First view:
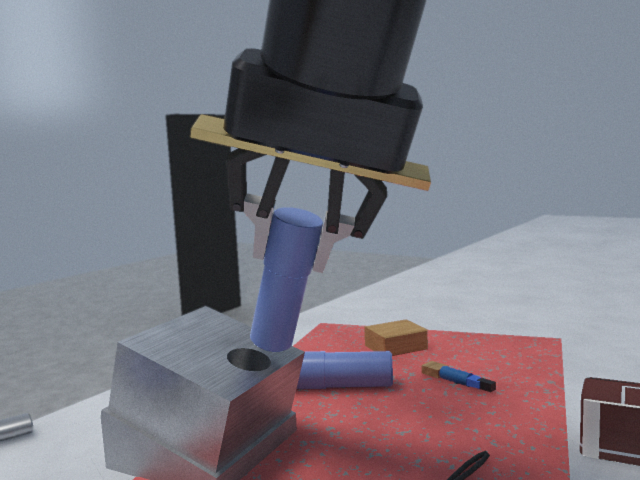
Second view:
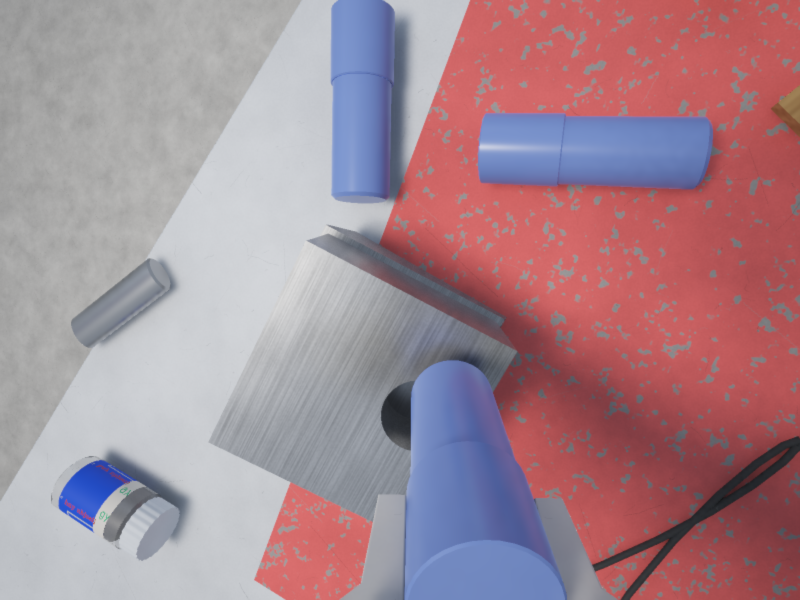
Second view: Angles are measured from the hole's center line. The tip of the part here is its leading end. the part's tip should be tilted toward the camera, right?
no
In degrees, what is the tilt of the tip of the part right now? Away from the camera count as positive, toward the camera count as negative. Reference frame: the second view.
-5°
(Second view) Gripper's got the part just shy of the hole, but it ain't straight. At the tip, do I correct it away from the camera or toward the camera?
Away
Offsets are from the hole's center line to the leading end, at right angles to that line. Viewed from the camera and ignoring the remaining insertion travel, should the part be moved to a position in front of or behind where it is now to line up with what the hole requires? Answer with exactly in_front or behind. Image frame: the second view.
behind
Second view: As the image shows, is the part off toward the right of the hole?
Yes
